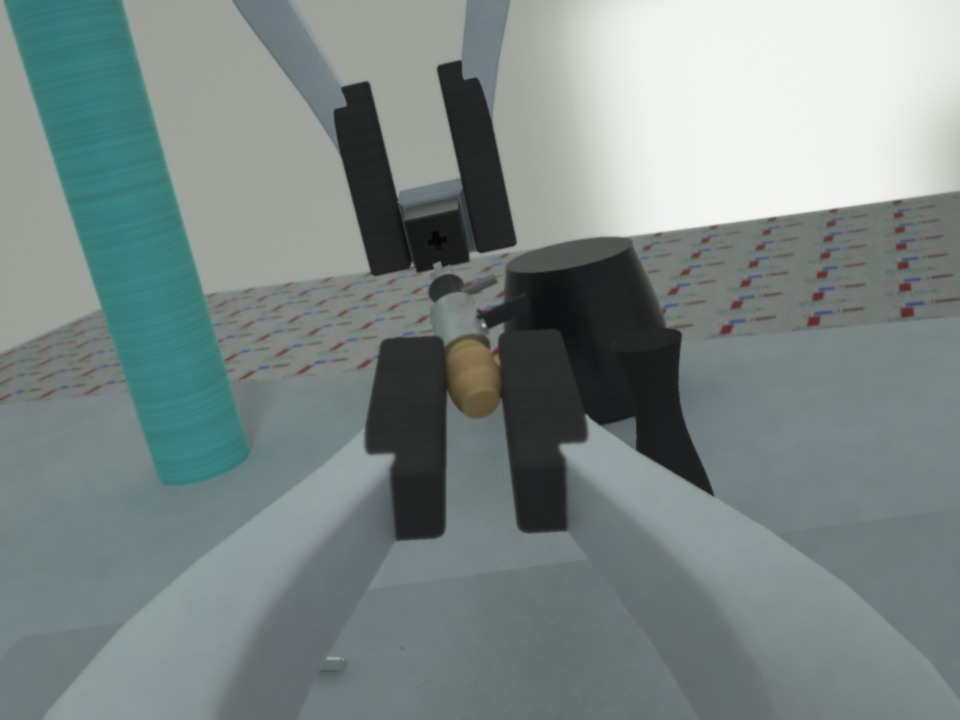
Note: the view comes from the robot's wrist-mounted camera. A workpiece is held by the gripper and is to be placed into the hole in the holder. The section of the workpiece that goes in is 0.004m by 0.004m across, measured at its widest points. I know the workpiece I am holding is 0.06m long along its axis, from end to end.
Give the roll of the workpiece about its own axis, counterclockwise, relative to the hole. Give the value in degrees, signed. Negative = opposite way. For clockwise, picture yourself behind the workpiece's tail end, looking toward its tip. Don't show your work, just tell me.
12

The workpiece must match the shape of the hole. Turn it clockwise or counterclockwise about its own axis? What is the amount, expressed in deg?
12° clockwise

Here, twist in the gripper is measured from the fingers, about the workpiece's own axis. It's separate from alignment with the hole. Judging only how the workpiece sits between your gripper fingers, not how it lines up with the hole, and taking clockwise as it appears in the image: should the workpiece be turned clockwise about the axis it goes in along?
Yes

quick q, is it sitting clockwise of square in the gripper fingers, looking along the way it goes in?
no

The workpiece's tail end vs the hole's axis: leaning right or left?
Right

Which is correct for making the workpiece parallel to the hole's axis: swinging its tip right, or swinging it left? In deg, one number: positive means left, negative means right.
-5

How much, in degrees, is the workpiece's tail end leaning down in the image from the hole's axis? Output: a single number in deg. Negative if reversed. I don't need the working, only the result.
-1

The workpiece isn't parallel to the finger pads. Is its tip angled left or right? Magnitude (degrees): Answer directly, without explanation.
5° left
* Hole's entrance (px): (437, 242)
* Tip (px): (441, 272)
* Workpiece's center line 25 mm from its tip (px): (454, 315)
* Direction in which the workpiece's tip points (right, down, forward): [-0.12, -0.35, 0.93]

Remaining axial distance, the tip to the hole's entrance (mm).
Can't tell exactly when looking along the axis: roughly 15 to 36 mm. A look from the side would settle it.
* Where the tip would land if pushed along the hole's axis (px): (442, 239)
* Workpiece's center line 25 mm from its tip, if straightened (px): (439, 318)
